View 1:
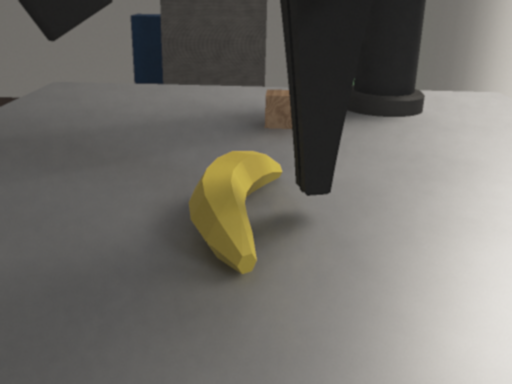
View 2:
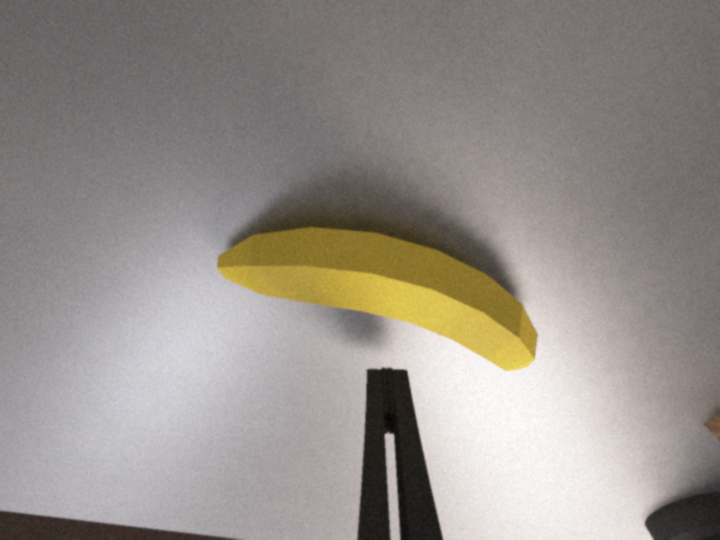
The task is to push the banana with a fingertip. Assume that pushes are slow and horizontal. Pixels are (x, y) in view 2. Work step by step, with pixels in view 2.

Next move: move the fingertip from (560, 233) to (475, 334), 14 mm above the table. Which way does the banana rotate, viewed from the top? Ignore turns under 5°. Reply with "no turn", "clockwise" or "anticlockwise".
Center of mass: (407, 294)
Looking along the push, its line passes 35 mm left of the center of mass.
Pushing on the left turns it clockwise.
Answer: clockwise
